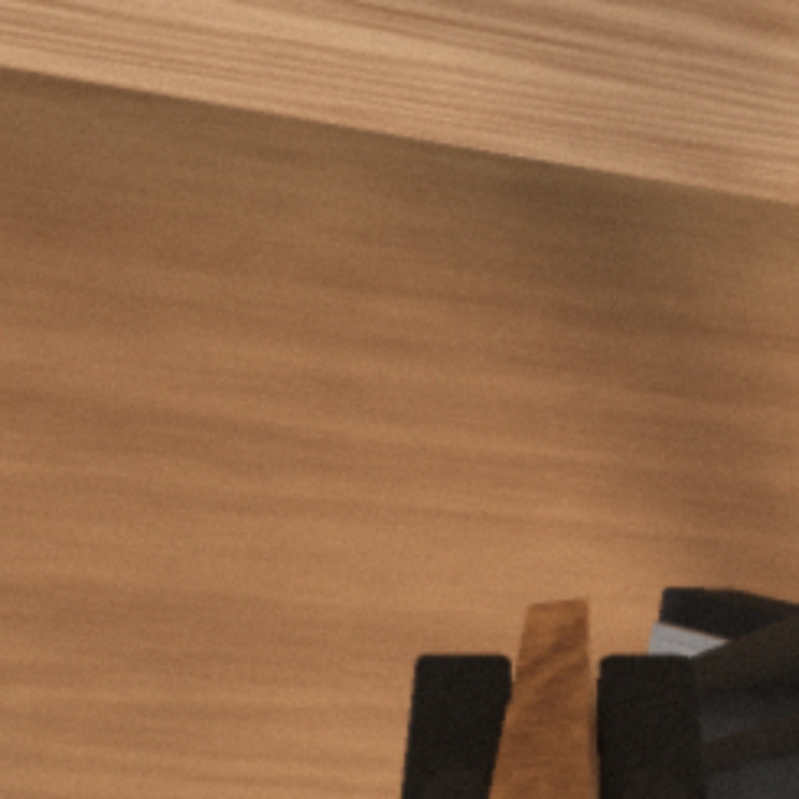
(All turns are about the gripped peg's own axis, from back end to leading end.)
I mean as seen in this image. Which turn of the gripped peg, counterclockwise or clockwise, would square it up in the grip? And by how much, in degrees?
Clockwise, 7°
